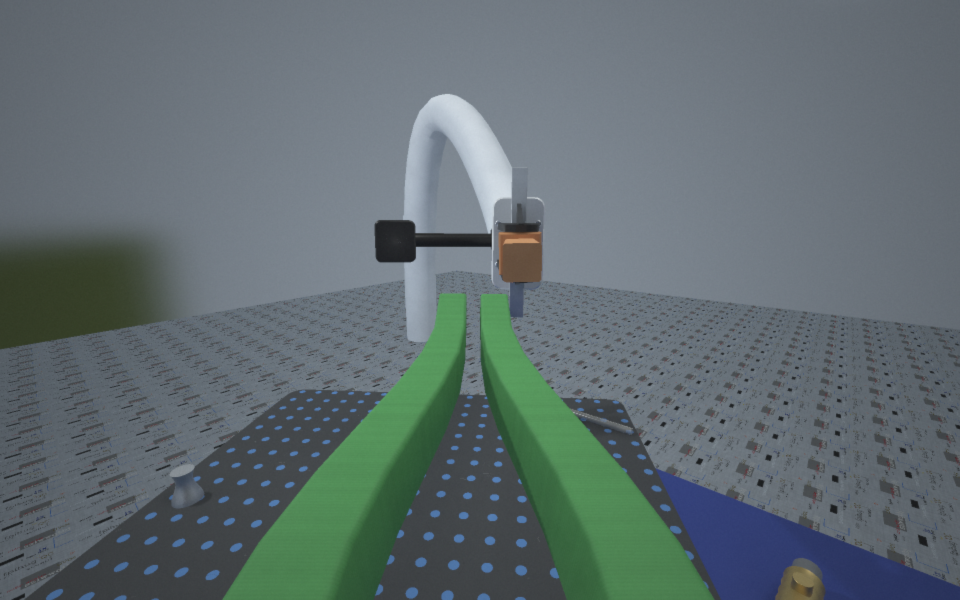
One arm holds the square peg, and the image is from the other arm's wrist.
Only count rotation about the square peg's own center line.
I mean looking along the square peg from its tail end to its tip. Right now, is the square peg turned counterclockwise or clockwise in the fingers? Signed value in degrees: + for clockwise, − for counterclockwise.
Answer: 1

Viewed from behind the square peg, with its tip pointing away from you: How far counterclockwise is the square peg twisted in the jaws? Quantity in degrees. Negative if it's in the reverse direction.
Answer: -1
